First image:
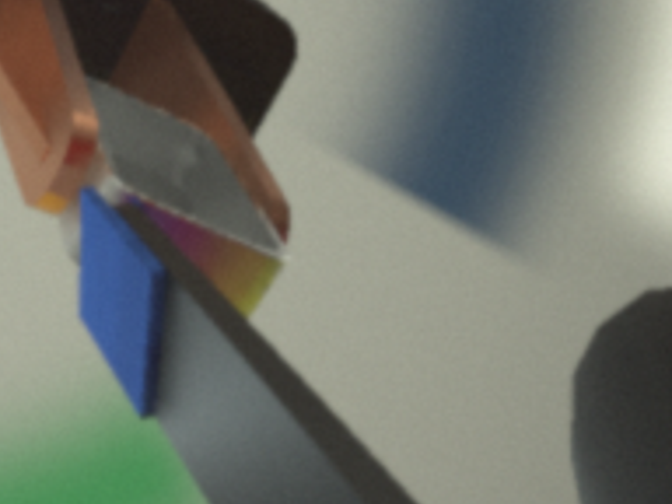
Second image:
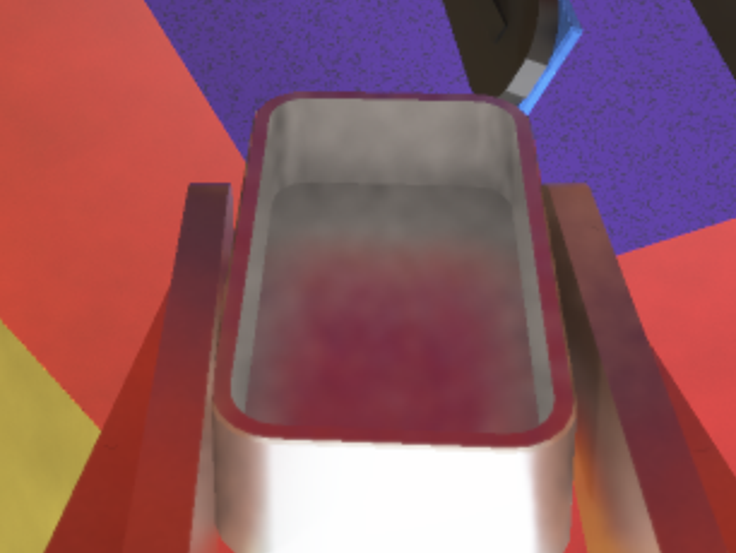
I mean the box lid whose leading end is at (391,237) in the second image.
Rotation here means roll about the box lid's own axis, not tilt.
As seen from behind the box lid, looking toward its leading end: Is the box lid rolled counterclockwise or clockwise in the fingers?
Counterclockwise
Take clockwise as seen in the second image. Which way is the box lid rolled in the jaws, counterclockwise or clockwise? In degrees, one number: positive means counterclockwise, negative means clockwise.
-3
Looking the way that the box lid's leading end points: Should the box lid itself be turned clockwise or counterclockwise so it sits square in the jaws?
Clockwise
